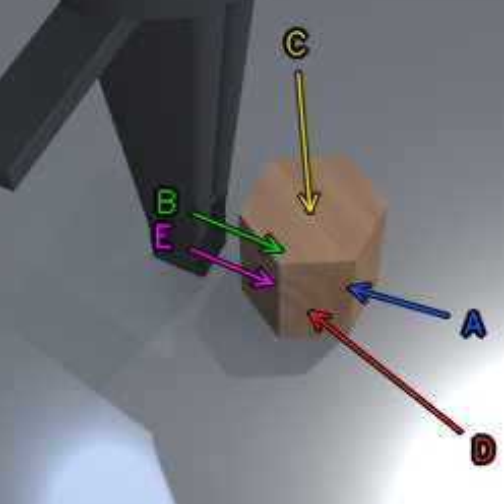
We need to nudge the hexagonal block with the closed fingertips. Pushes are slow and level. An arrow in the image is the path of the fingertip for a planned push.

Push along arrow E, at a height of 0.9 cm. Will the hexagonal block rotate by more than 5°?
Yes.
